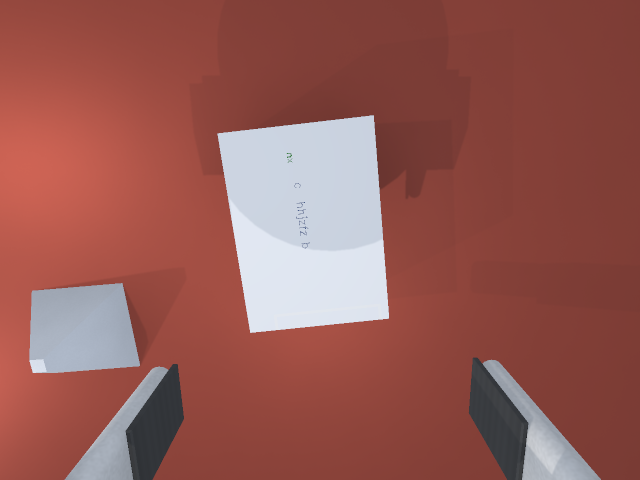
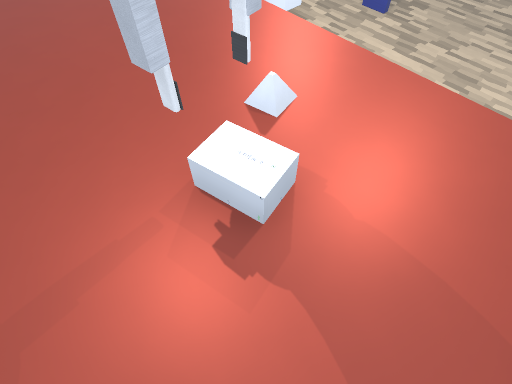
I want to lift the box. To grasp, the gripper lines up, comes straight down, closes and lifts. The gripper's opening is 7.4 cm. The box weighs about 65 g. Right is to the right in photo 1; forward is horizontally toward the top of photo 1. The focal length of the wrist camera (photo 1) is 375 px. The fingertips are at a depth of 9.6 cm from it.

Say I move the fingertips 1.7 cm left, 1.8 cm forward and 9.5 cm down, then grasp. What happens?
A finger hits the box on the way in.
